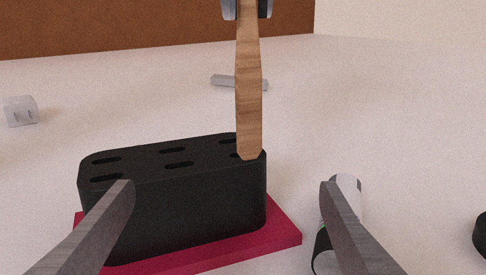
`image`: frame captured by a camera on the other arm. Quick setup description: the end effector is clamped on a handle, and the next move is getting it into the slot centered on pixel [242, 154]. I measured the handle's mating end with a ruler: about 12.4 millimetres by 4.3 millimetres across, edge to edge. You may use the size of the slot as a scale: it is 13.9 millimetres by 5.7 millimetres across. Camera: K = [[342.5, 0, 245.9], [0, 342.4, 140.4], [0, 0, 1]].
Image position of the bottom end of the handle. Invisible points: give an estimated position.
(249, 158)
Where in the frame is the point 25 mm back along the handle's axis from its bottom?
(248, 107)
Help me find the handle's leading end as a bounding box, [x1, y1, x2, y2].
[242, 156, 257, 160]
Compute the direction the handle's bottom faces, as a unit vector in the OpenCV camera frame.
[0.02, 0.93, 0.38]
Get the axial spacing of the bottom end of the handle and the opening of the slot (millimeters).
1.6
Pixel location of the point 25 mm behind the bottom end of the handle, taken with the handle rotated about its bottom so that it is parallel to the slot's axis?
(248, 107)
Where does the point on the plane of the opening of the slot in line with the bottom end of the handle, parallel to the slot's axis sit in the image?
(249, 161)
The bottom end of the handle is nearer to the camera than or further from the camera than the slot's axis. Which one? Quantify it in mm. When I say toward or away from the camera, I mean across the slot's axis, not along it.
8.8 mm nearer
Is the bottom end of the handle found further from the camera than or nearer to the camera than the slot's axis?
Nearer
